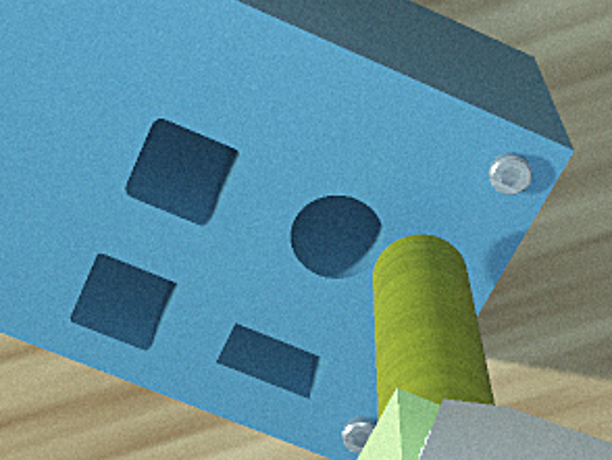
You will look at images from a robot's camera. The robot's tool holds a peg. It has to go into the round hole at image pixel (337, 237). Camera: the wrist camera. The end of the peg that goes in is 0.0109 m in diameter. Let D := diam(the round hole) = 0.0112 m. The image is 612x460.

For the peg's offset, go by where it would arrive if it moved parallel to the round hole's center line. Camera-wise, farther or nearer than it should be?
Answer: Farther
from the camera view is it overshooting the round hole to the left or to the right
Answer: to the right
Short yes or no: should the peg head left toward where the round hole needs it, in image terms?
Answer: Yes
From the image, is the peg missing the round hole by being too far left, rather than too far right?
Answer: No
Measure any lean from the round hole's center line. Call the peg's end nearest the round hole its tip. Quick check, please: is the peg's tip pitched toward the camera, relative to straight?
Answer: No
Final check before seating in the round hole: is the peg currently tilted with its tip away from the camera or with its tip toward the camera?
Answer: It is tilted with its tip 2.4° away from the camera.
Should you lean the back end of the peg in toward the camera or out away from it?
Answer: away
